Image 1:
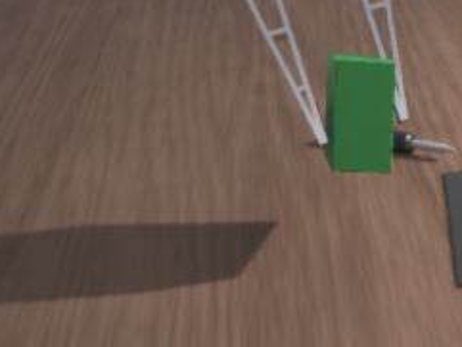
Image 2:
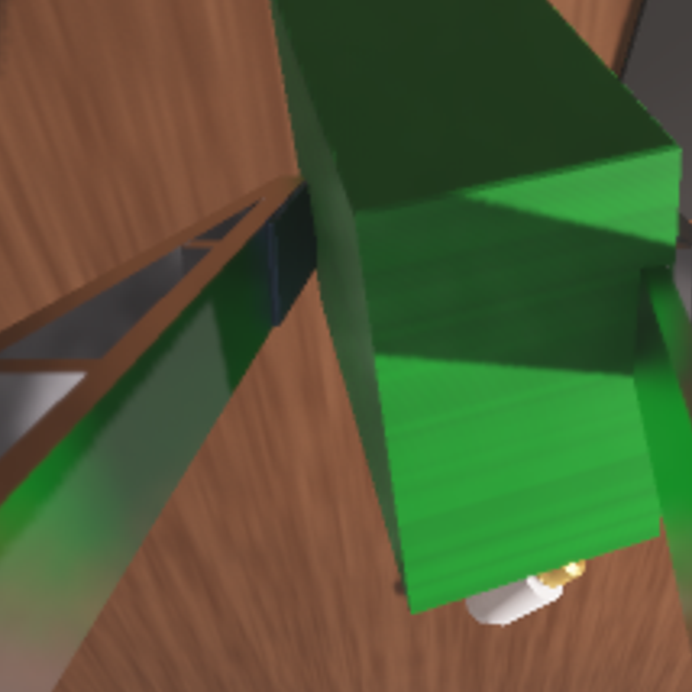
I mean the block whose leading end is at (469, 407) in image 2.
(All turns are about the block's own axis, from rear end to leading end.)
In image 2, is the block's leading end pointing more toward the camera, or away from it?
away

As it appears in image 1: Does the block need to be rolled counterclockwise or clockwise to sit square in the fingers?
counterclockwise

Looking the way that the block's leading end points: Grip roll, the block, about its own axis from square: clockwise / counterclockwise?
counterclockwise

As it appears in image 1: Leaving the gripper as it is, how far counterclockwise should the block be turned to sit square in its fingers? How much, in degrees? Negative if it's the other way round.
19
